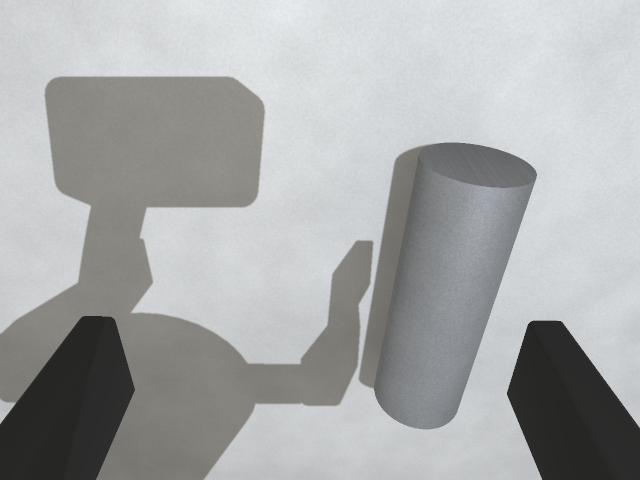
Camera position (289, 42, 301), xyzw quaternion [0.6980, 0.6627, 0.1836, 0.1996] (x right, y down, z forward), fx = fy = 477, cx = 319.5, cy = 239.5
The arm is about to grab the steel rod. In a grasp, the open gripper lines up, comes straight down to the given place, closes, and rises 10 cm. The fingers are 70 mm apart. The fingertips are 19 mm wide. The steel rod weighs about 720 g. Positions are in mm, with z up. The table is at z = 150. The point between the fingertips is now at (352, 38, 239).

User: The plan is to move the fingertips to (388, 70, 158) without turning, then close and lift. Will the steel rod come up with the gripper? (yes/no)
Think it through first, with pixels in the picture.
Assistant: Open fingertips: (318, 263) and (512, 265)
Their height above the table: 8 mm
Way in: clear.
The fingers overlap it by 26 mm from their tips.
Width at the pads: 34 mm
Once gripped, the pads press on it head-on.
Weight: about 720 g
Center of mass: (441, 295), 7 mm horizontally from the middle of where it's gripped
The pads can hold that.
Answer: yes
